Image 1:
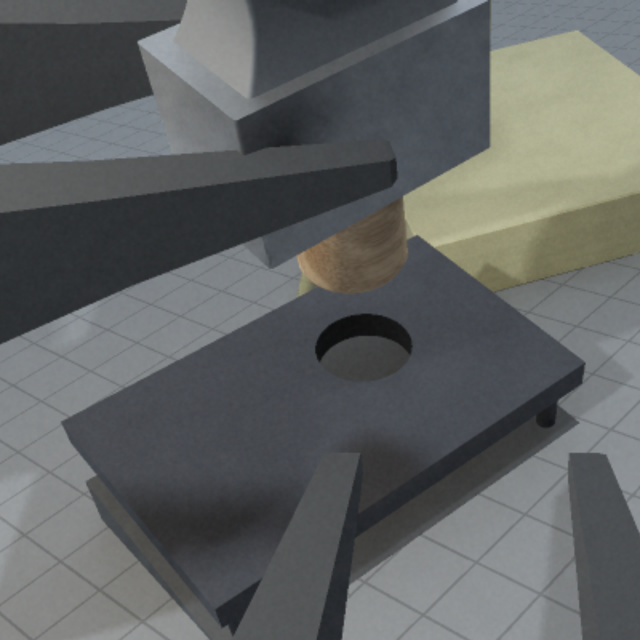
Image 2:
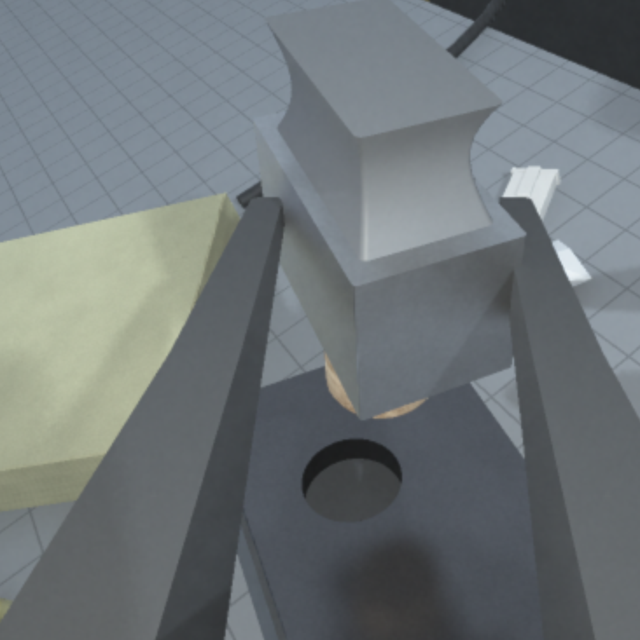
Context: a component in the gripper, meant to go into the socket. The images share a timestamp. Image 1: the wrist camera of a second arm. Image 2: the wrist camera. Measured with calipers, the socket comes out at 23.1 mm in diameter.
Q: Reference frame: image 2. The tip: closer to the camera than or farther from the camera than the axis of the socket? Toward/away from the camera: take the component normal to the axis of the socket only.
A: Closer
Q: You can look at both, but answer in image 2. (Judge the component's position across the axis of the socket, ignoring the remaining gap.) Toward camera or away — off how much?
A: 3 mm toward the camera.
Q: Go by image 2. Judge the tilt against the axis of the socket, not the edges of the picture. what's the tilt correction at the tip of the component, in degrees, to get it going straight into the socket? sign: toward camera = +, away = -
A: +3°
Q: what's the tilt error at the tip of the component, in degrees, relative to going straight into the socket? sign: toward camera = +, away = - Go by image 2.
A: -3°
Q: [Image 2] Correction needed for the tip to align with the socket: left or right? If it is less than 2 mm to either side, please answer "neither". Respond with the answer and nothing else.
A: Left
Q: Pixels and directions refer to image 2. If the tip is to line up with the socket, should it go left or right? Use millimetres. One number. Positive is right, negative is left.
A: -9
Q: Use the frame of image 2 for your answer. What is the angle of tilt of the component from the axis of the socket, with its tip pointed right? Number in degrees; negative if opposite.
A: -2
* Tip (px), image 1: x=353, y=256
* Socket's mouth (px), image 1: x=364, y=346
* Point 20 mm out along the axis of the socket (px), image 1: x=357, y=282
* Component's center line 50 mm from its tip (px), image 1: x=319, y=23
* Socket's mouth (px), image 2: x=351, y=478
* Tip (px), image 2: x=381, y=376
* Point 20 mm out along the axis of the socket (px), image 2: x=344, y=418
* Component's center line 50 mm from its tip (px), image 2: x=376, y=173
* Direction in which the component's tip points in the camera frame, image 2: [0.00, 0.80, 0.59]
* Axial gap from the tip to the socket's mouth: 34 mm
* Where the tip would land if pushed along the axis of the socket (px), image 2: x=390, y=484
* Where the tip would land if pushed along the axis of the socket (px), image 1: x=364, y=373
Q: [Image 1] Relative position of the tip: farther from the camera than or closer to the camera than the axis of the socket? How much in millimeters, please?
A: Closer, 9 mm
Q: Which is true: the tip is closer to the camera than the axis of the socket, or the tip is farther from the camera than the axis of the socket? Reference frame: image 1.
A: Closer
